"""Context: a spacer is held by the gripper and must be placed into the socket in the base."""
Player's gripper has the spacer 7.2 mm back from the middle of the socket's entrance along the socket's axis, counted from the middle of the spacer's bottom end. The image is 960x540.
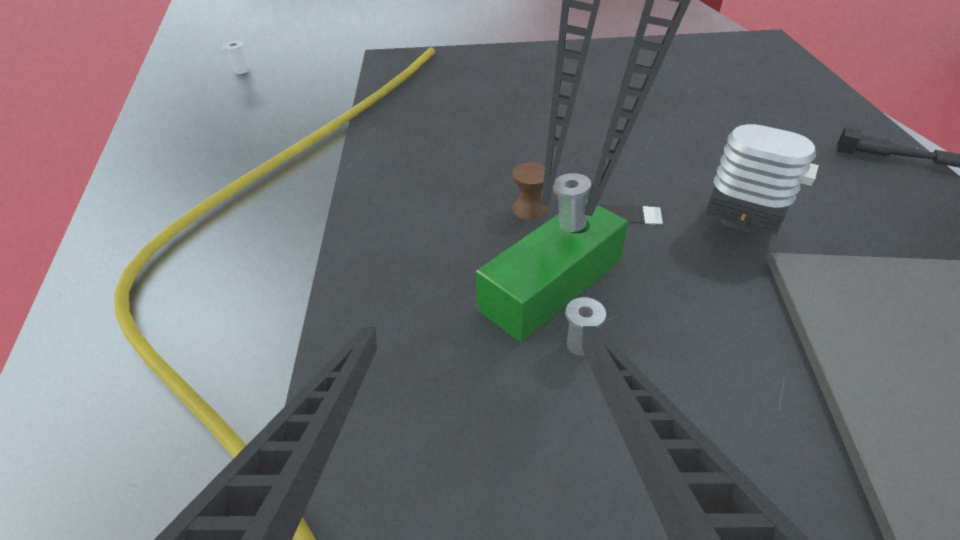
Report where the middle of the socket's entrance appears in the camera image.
(576, 224)
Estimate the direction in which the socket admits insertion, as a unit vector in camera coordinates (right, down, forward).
[0.03, 0.72, 0.70]
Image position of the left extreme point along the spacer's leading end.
(559, 223)
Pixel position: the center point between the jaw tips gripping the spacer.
(566, 208)
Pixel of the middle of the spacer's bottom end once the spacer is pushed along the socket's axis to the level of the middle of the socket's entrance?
(571, 234)
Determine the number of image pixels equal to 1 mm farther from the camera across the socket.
1.2
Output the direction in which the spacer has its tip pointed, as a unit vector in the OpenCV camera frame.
[0.14, 0.73, 0.67]
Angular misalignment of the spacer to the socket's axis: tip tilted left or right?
right
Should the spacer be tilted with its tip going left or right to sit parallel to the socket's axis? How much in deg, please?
left, 7 degrees
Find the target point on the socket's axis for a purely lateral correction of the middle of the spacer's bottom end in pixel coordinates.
(577, 213)
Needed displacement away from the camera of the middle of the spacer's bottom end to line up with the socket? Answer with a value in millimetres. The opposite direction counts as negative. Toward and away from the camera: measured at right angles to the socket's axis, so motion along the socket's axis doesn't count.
8
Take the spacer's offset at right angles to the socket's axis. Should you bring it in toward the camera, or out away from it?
Out away from it
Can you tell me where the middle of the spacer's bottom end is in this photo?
(572, 223)
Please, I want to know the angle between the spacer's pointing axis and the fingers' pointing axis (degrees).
22 degrees
